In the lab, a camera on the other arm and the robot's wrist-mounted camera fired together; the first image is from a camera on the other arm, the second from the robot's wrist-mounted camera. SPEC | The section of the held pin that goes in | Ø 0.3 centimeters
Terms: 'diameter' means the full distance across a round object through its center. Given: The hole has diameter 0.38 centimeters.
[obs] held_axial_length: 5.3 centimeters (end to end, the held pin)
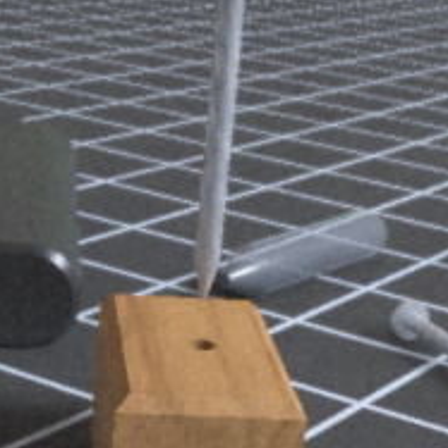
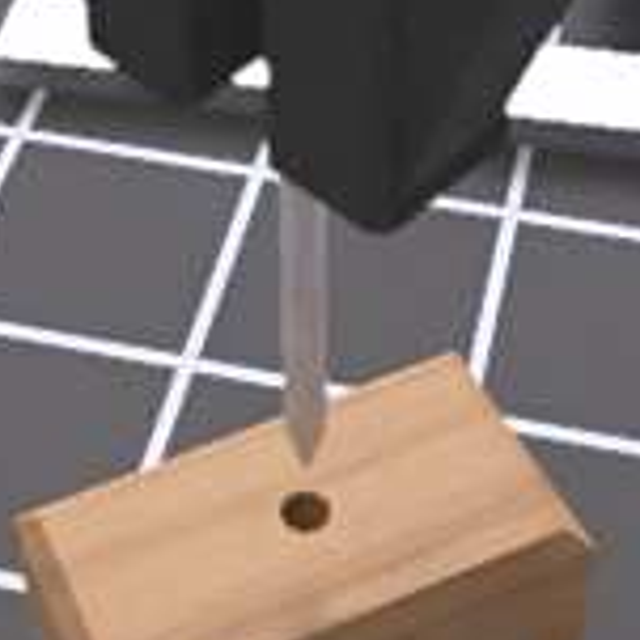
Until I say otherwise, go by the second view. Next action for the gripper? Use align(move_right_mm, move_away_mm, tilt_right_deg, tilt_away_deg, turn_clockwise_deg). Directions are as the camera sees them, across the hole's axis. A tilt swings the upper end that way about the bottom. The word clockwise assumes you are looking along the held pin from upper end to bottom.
align(-0.1, 0.2, 0, 0, 0)
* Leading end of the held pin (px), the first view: (203, 299)
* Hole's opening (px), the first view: (200, 344)
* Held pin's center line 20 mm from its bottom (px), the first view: (218, 134)
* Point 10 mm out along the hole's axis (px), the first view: (208, 265)
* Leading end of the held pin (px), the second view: (306, 467)
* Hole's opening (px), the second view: (305, 511)
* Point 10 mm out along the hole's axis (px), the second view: (304, 427)
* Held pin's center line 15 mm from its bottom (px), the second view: (304, 330)
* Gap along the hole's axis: 5.7 mm
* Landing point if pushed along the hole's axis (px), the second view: (306, 514)
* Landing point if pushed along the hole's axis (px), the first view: (198, 344)
